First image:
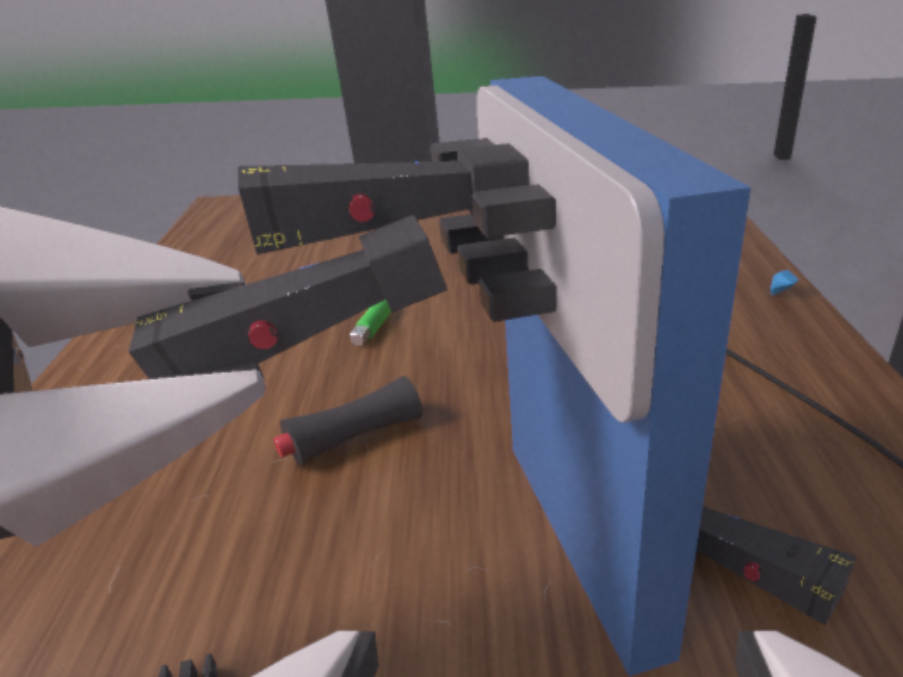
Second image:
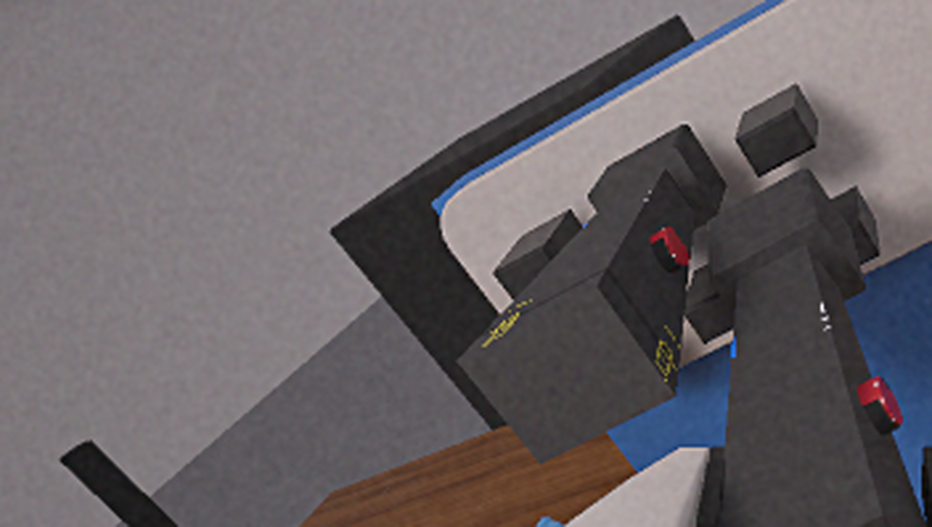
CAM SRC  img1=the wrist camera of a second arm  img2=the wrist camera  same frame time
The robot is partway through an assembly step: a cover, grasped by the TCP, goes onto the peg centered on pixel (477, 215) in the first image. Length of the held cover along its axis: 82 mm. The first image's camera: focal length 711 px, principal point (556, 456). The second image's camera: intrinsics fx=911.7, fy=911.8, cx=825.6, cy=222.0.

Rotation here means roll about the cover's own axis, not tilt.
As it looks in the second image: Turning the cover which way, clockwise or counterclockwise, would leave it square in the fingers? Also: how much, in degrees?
clockwise, 29.4°
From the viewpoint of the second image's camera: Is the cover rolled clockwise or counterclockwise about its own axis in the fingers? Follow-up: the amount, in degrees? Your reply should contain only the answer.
counterclockwise, 29.4°
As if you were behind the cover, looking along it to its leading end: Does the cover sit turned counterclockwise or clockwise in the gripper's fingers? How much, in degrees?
counterclockwise, 29.4°
